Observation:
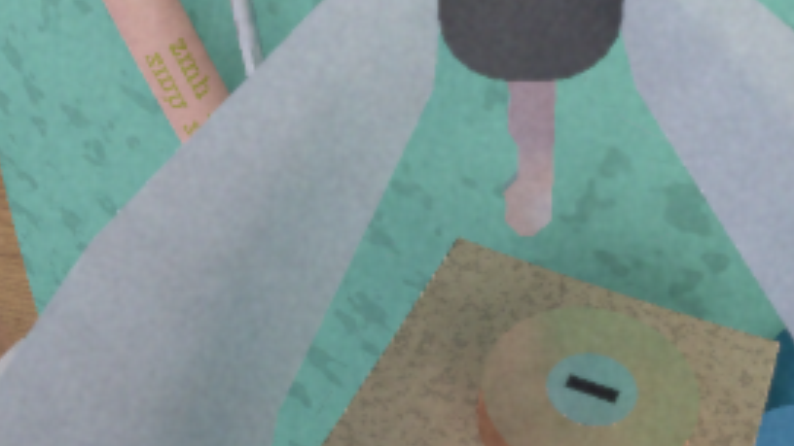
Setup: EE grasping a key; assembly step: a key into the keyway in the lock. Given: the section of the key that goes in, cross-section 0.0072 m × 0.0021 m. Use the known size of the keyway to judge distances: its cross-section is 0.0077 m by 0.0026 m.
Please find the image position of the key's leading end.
(526,231)
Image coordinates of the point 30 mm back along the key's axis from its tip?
(529,63)
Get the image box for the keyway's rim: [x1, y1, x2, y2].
[563, 373, 620, 404]
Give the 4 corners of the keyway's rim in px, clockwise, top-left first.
(569,373), (620,391), (615,404), (563,386)
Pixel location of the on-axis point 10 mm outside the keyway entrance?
(604,348)
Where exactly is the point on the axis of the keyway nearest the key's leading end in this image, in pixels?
(604,350)
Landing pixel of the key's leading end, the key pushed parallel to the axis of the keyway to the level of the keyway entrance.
(518,271)
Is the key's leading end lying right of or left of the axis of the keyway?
Left
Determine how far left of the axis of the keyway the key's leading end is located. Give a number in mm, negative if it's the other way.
15
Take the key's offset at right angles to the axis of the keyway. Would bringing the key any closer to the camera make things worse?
No
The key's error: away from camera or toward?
Away from the camera.
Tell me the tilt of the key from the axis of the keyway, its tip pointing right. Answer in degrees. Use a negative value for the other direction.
7
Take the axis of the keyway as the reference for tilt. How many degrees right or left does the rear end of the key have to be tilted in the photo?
7° right.
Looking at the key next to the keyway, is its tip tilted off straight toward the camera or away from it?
Its tip is tilted off toward the camera.
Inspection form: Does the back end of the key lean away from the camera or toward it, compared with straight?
The back end leans 4° away from the camera.
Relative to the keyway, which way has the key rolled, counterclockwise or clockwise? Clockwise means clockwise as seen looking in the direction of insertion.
Counterclockwise
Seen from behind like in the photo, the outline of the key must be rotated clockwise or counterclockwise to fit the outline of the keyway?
clockwise
